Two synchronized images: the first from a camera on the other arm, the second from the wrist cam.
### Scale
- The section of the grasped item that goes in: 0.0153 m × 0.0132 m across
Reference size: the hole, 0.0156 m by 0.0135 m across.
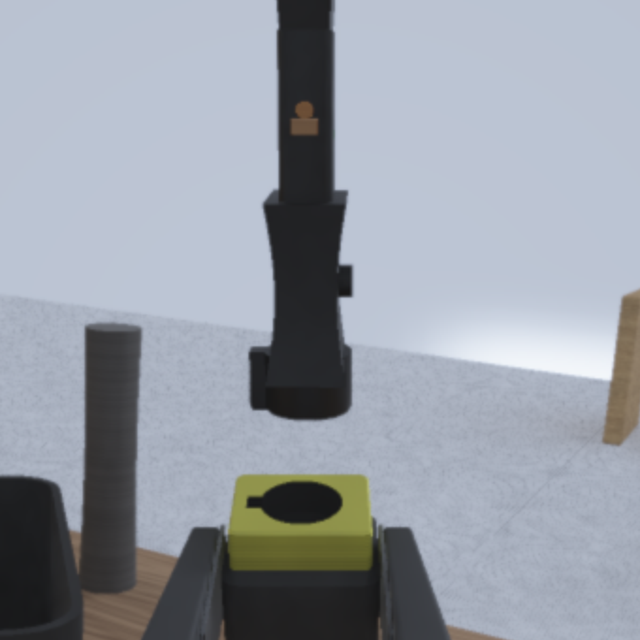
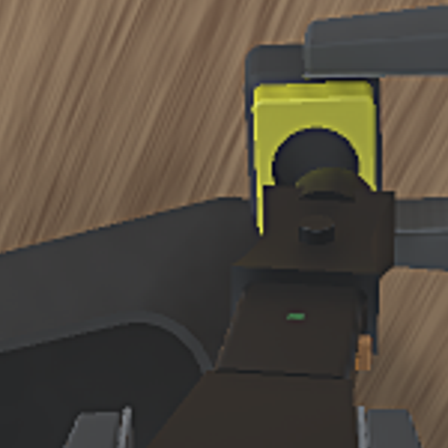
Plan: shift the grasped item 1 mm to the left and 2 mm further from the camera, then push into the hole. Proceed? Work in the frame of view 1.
No. Swing the grasped item's rear end 8.5 degrees nearer to the camera, pivoting on its tip. Then make that move, and guide it straight in.

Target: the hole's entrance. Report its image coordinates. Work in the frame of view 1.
[301, 501]

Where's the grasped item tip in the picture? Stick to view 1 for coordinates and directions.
[308, 407]

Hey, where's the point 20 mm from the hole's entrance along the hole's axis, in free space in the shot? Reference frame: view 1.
[299, 390]

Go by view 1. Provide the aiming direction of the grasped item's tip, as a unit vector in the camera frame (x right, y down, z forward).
[0.00, 0.95, 0.31]

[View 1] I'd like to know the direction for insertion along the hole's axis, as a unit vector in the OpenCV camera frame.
[0.00, 0.89, 0.45]

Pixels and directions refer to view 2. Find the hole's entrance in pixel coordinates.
[315, 168]

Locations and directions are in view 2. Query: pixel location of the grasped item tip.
[333, 208]

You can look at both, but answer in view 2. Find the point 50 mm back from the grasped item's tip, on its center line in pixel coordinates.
[283, 384]

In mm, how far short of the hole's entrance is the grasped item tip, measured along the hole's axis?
18 mm

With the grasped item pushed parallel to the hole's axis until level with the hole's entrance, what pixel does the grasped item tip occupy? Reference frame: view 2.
[329, 160]

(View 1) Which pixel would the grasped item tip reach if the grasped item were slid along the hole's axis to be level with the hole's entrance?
[309, 509]
